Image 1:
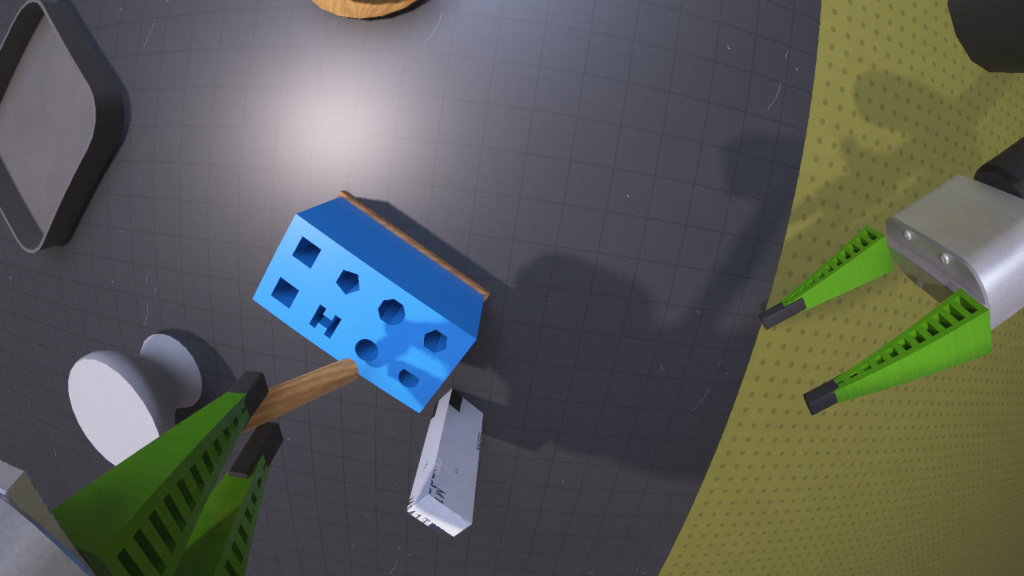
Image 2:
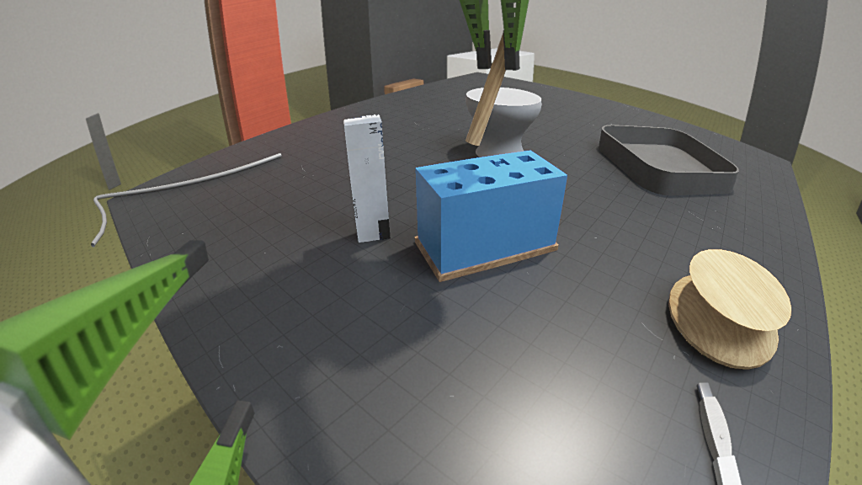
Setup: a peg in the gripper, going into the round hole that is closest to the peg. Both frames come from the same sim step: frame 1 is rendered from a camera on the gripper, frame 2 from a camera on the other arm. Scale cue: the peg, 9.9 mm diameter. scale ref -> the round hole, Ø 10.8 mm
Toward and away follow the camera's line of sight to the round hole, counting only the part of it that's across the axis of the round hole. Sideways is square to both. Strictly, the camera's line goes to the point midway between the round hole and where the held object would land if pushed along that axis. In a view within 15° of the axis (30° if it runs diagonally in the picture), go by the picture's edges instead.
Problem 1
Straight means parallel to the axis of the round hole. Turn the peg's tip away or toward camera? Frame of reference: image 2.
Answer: away
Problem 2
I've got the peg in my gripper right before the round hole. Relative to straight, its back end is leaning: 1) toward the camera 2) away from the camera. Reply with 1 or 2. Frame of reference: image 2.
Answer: 2
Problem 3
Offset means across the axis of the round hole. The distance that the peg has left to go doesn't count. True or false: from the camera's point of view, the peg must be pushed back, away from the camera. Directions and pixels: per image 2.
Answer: False
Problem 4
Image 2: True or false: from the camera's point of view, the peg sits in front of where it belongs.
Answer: False
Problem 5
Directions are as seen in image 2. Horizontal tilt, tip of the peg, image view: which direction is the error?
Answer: Left
